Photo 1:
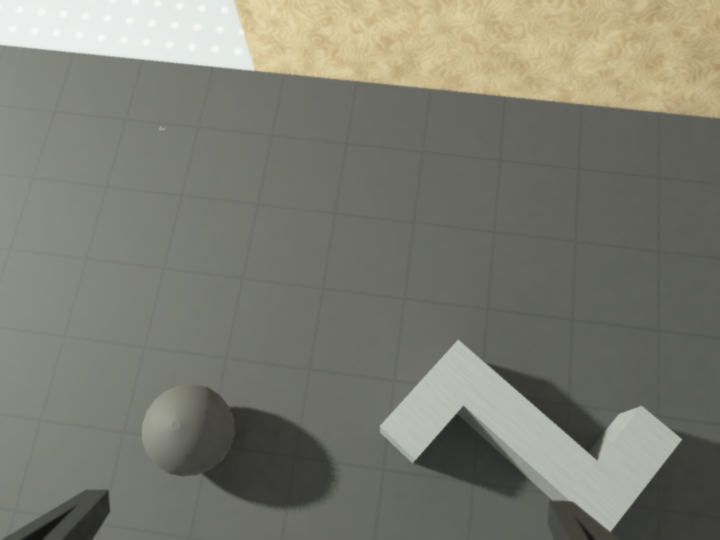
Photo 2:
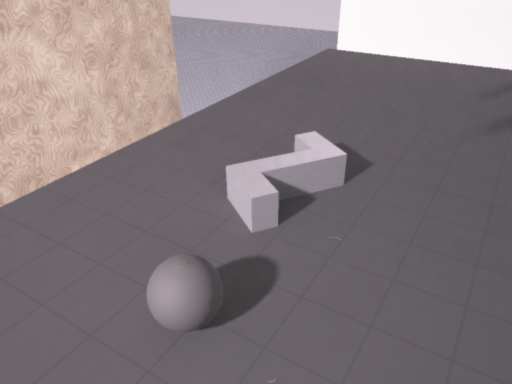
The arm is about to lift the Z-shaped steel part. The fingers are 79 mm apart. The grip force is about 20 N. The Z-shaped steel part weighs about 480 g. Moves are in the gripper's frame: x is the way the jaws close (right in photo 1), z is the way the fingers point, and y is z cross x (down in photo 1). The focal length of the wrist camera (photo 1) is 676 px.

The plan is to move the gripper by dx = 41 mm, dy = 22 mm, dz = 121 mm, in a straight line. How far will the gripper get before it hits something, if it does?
All the way

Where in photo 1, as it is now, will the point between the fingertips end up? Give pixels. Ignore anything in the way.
(470, 382)

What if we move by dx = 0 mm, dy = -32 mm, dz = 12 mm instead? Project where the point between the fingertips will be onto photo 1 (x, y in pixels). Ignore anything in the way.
(330, 318)

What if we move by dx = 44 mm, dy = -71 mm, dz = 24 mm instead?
(565, 104)
